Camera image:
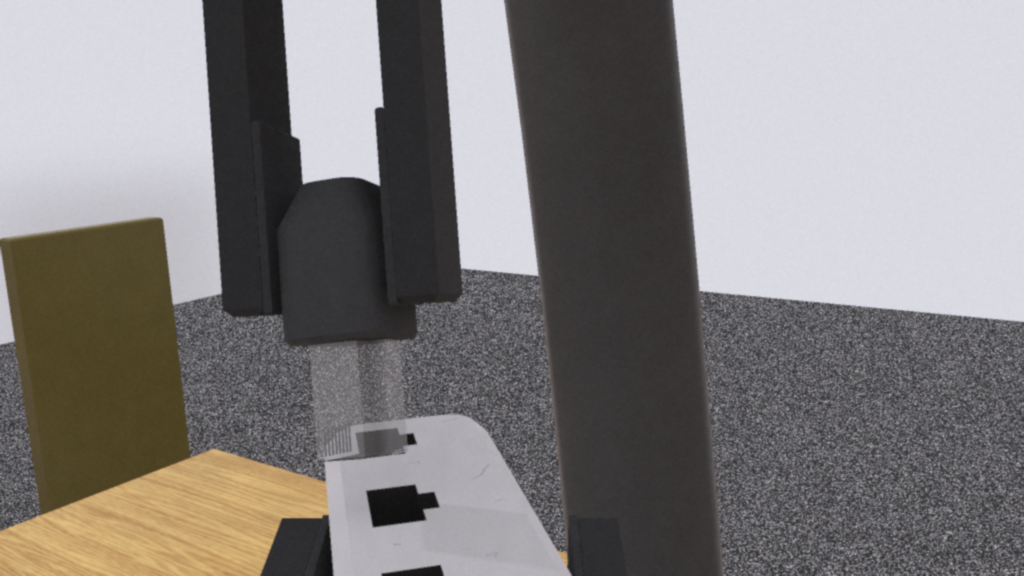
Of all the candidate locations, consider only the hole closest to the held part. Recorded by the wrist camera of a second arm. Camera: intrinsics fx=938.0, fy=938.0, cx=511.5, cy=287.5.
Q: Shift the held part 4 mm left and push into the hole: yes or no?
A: No. That move goes the wrong way. Tilt the held part's upper end 18° closer to the camera, pivoting on its tip. Twist it 29° counterclockwise, as seen from its upper end. Shift the held part 4 mm right. Then push it straight in.

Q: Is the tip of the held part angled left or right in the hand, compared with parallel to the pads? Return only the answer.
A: right

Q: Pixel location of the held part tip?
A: (361, 456)

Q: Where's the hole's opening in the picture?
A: (395, 504)

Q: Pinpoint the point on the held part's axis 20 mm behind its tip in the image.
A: (350, 304)

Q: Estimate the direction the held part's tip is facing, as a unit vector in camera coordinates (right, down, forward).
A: [0.09, 0.99, -0.10]

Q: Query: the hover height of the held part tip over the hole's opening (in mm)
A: 7

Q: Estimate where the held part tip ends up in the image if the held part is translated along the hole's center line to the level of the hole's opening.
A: (365, 508)

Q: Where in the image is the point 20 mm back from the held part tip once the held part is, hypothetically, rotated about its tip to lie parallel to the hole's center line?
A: (350, 307)
